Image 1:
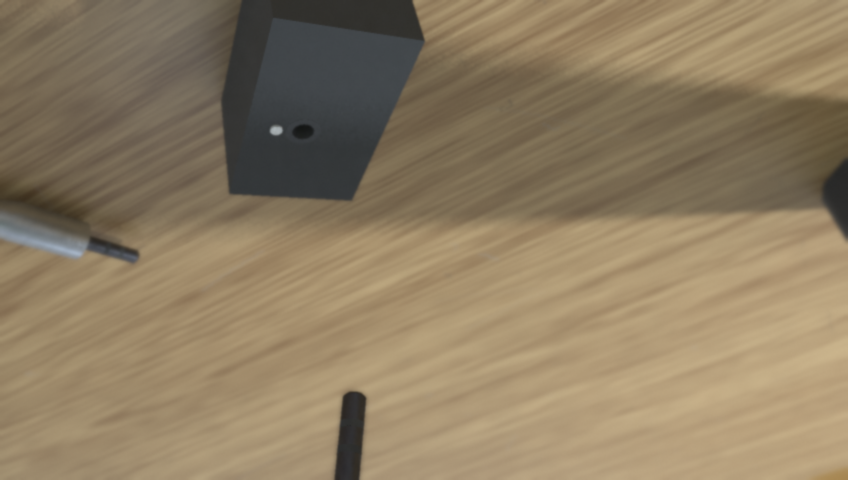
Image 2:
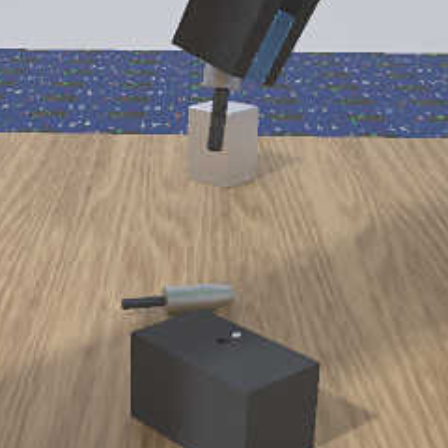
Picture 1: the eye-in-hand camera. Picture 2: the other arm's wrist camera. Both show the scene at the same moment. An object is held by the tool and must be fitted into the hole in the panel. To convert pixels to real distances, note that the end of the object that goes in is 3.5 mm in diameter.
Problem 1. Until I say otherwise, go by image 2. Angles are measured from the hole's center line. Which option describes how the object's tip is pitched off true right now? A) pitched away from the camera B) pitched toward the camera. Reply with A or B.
B

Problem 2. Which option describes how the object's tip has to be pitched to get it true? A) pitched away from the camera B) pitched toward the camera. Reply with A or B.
A
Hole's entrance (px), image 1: (303, 131)
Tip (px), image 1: (354, 393)
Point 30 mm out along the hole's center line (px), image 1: (327, 279)
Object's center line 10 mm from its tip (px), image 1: (348, 464)
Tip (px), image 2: (214, 151)
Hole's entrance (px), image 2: (222, 341)
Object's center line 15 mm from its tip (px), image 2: (222, 83)
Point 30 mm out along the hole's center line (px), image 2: (227, 224)
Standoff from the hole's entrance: 0.047 m
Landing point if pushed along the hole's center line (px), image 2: (208, 340)
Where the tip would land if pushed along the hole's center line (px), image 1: (312, 143)
